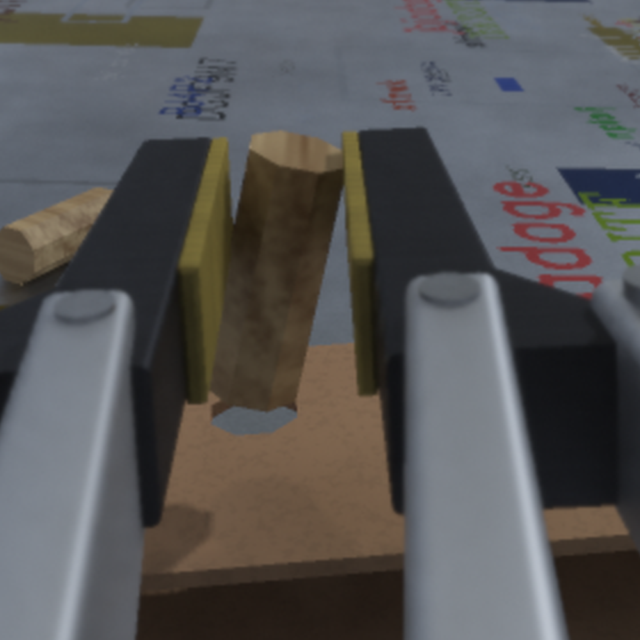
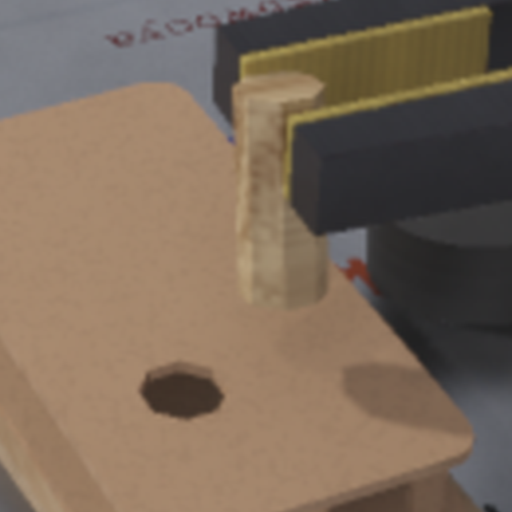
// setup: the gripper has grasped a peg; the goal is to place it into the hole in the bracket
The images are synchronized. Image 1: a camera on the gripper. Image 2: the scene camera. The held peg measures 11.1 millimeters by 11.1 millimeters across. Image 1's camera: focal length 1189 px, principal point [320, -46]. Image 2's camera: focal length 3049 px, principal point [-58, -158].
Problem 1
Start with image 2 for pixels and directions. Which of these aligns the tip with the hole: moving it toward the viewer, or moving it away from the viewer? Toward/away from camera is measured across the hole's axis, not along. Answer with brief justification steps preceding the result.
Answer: Image 2: tip at [283, 292], hole at [182, 390]
Image 1: tip at [249, 382], hole at [253, 411]
Let g be the gap along the axis, d the offset away from image 2's camera, and s the offset to the right in image 2
s ≈ 13.0 mm
In image 2 it looks 13.4 mm out along the axis: 0.76 g + 0.65 d - 0.01 s = 13.4
In image 1 it looks 3.2 mm out along the axis: 0.88 g - 0.24 d - 0.42 s = 3.2
Solving: g = 11.8 mm, d = 7.1 mm
Answer: toward

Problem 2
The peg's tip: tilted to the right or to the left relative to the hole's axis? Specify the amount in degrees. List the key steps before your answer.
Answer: Tip at [283, 292]
20 mm back along its center line: [280, 152]
If it were straight, that would be at [288, 170]
The difference has a component of 8.3 px to the left
At about 7.67 px/mm, that's 8.3 / 7.67 = 1.1 mm
Its tail end leans asin(1.1 / 20) = 3° that way, so its tip points to the right
Answer: right, 3 degrees

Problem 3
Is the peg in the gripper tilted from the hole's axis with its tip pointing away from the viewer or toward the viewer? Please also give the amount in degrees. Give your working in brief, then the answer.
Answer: If it were straight, the peg would be seen about 52° from end-on
It's seen about 66° from end-on
Its tail end leans 66 - 52 = 14° away from the viewer, so its tip points toward the viewer
Answer: toward, 14 degrees
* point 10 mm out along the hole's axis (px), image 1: [249, 339]
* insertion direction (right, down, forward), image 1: [0.05, 0.99, 0.13]
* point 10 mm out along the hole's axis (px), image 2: [184, 331]
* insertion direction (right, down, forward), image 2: [0.02, 0.87, 0.50]
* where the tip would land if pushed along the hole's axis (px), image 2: [281, 360]
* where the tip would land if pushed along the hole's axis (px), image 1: [255, 475]

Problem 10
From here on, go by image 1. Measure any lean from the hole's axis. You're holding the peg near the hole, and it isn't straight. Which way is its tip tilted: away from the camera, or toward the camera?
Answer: away

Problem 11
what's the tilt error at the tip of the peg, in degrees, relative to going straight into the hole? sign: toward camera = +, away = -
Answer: -4°
